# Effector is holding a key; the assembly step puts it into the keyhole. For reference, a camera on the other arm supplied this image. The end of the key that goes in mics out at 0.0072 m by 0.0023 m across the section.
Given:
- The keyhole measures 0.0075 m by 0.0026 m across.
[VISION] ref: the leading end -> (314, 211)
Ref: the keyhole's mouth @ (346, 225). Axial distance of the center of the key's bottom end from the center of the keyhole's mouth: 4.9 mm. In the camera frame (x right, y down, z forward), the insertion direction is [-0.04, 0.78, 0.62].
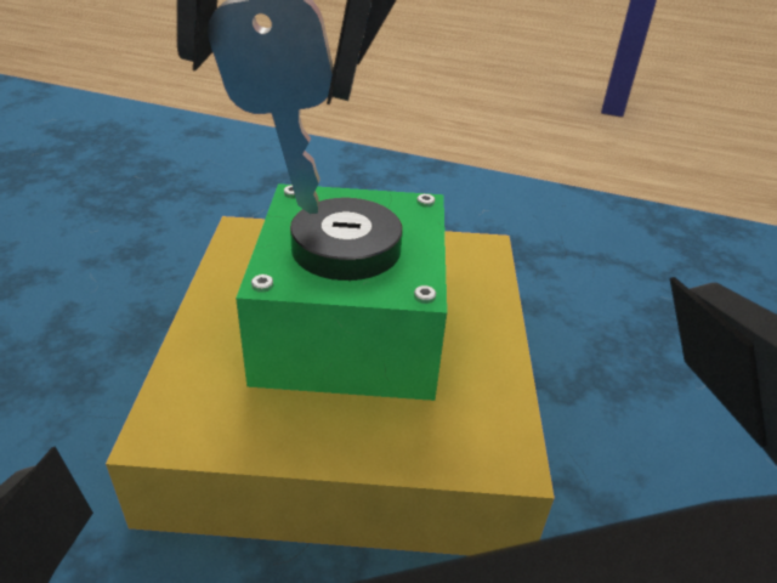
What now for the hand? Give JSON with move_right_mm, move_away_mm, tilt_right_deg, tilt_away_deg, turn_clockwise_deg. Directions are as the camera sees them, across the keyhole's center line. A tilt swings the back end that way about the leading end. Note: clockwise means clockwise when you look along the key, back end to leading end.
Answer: {"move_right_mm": 8.3, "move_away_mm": 1.0, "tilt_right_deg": 12, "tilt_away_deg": 1, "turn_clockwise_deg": 0}
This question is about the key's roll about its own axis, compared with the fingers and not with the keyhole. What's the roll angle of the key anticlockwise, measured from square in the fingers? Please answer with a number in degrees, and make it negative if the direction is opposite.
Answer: 0.8
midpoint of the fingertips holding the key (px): (268, 77)
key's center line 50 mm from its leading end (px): (261, 12)
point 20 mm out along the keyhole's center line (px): (347, 156)
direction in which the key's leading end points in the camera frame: [0.16, 0.75, 0.64]
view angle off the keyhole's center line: 57.3 deg
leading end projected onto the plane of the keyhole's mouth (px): (315, 227)
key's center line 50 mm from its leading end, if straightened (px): (309, 7)
